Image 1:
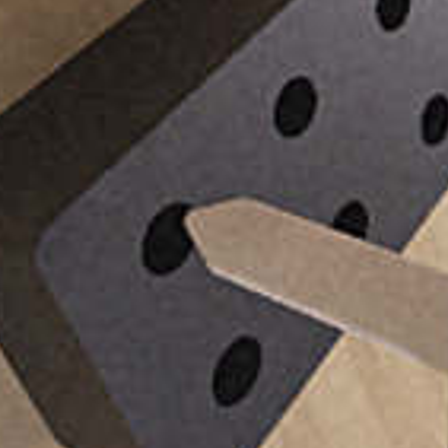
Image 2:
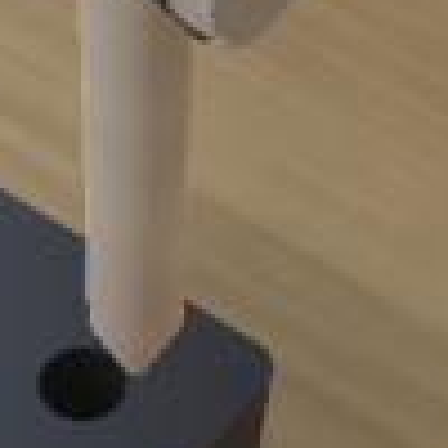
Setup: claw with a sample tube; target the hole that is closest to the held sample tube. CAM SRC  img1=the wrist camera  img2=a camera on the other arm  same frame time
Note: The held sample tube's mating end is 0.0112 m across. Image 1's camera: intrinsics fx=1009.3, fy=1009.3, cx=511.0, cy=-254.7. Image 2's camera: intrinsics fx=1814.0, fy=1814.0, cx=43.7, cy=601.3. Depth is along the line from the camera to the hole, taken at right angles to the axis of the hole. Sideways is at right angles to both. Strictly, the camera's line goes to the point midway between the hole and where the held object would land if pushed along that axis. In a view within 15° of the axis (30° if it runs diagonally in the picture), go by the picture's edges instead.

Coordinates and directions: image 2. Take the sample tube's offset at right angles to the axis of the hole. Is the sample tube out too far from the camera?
No

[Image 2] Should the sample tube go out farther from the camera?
Yes

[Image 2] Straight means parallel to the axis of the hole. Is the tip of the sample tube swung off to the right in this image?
Yes.

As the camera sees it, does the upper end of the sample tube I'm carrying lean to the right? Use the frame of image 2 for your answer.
No

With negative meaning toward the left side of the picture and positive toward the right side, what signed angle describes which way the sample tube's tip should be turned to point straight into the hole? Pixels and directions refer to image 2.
-2°

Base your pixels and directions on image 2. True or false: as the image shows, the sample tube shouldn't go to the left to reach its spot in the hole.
False

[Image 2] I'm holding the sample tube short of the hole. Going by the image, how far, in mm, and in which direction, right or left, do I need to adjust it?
7 mm, left
